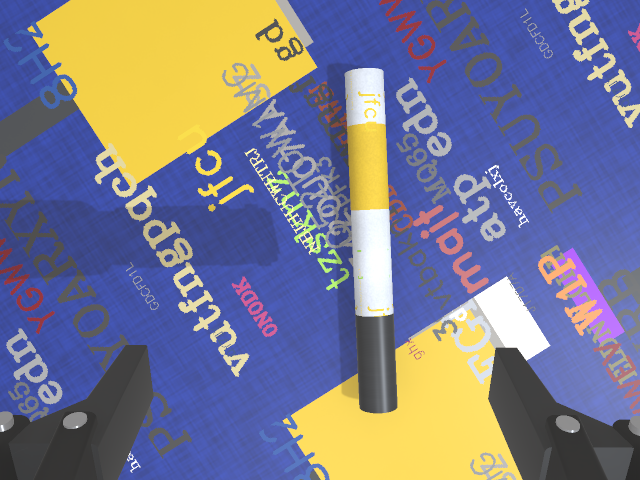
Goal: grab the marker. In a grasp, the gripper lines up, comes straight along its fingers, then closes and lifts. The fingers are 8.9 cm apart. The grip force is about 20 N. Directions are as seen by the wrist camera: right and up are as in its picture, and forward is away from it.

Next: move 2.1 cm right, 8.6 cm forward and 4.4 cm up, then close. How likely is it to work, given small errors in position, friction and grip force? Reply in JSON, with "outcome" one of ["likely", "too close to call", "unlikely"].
{"outcome": "likely"}

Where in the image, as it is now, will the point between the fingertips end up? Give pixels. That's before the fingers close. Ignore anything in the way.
(371, 217)

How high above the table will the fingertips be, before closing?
1.2 cm

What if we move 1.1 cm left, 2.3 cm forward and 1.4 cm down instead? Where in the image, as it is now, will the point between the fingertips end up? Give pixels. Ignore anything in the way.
(285, 402)

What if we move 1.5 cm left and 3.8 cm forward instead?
(274, 346)
